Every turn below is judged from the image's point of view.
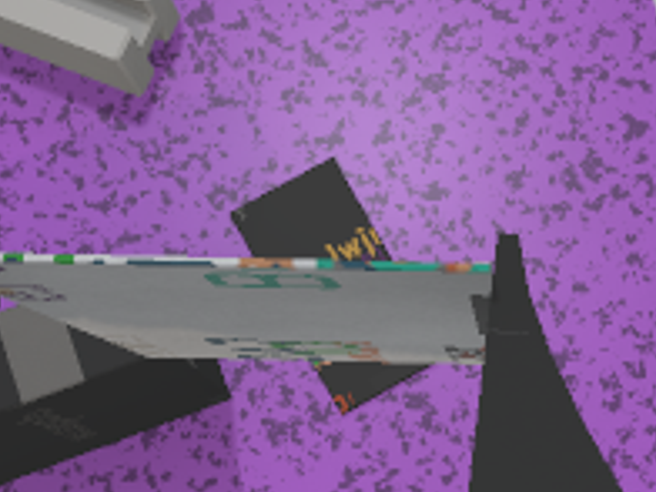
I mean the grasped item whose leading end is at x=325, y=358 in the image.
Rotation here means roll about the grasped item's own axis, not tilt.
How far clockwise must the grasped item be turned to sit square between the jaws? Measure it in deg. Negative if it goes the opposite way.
2

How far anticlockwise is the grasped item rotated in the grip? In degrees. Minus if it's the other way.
2

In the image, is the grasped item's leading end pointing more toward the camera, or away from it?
Away
